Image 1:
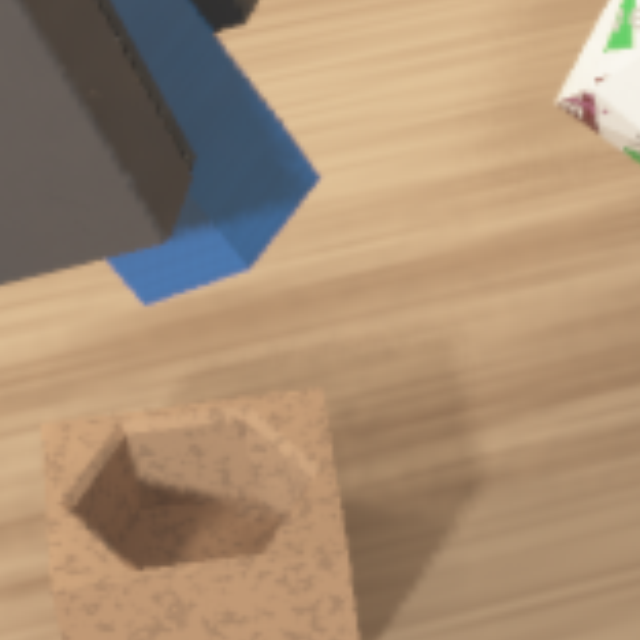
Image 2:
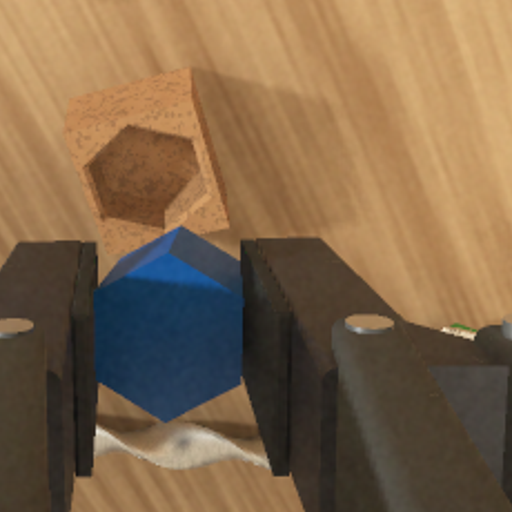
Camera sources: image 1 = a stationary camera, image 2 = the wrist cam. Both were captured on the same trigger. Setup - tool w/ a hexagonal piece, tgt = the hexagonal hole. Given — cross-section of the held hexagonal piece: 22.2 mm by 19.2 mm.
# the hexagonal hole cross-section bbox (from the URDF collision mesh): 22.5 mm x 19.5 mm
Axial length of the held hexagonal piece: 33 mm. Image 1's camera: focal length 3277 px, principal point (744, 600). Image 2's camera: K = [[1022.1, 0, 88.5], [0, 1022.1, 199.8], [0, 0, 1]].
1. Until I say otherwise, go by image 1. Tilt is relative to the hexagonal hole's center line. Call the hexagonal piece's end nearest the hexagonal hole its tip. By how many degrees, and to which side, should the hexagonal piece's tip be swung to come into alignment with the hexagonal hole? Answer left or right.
26 degrees, left
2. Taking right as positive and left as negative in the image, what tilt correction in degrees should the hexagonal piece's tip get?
-26°
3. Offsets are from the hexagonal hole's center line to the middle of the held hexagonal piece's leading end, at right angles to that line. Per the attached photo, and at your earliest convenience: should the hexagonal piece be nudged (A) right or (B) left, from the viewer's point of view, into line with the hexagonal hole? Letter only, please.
B
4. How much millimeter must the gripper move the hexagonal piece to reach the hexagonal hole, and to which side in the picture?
6.1 mm to the left
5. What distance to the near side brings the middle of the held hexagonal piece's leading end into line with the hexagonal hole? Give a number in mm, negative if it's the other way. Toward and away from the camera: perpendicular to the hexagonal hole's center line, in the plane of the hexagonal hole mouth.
+3.8
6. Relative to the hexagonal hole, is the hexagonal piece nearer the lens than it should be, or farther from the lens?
Farther
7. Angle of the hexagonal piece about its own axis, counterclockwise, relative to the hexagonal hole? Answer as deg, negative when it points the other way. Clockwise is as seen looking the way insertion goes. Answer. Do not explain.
-16
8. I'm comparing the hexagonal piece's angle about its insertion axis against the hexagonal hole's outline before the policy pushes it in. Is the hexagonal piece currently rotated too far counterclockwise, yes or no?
No.
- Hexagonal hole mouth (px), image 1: (191, 486)
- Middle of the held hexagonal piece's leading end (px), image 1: (216, 215)
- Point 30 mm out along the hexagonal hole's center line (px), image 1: (148, 234)
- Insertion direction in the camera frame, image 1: [0.01, 0.72, 0.70]
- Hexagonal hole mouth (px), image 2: (147, 181)
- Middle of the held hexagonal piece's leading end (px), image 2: (179, 294)
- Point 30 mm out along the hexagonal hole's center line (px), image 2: (145, 276)
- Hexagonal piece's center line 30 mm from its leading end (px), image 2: (168, 333)
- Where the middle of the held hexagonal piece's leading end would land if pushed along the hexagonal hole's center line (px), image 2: (177, 203)
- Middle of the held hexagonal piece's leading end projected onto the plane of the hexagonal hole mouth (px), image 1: (251, 450)
